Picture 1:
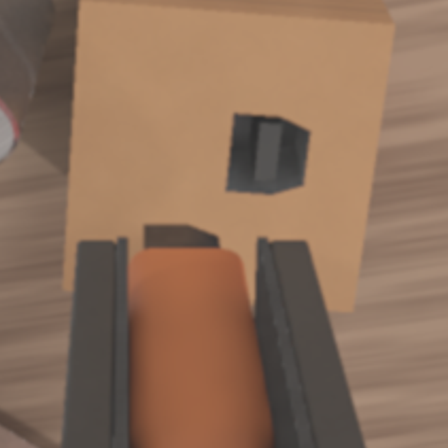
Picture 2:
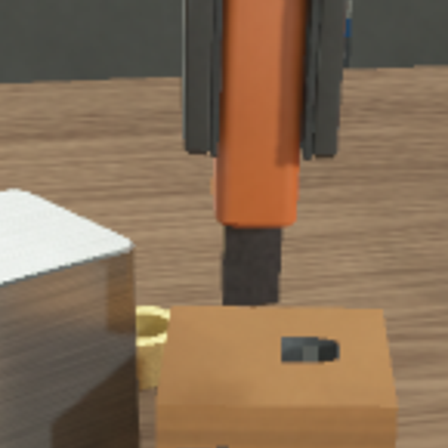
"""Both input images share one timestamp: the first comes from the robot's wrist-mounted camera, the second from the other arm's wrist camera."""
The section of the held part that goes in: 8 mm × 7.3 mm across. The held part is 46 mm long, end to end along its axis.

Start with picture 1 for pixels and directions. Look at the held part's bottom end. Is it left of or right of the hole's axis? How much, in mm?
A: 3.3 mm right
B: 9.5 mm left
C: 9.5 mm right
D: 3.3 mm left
B

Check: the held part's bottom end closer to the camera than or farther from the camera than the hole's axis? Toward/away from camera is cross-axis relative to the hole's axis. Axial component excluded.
Farther

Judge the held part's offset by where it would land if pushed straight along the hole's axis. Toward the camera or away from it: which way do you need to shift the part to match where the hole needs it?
Toward

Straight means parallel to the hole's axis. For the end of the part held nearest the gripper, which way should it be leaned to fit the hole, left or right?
left

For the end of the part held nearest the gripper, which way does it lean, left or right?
right

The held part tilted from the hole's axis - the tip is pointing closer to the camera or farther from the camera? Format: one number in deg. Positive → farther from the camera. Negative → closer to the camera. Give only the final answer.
+0.3

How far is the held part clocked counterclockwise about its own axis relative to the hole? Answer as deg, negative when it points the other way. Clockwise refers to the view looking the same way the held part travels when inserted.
+4.0

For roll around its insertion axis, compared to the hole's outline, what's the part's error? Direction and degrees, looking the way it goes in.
Counterclockwise 4.0°
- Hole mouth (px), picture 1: (268, 155)
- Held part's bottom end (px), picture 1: (180, 261)
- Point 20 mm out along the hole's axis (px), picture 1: (281, 238)
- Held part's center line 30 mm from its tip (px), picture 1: (194, 428)
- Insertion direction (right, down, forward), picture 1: [0.03, -0.38, 0.93]
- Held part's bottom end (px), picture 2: (249, 295)
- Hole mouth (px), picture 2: (310, 349)
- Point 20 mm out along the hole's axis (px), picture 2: (314, 214)
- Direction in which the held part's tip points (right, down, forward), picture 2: [-0.07, 0.91, 0.42]
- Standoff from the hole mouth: 11.2 mm
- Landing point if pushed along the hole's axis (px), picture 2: (249, 372)
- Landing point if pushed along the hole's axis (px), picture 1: (180, 214)

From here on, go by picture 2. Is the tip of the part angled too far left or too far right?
Too far left

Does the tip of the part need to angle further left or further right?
Further right

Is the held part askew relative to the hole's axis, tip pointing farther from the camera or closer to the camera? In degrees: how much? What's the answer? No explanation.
Closer, 0.7°

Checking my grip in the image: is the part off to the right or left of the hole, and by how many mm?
Left, 8.4 mm

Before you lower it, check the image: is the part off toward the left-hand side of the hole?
Yes
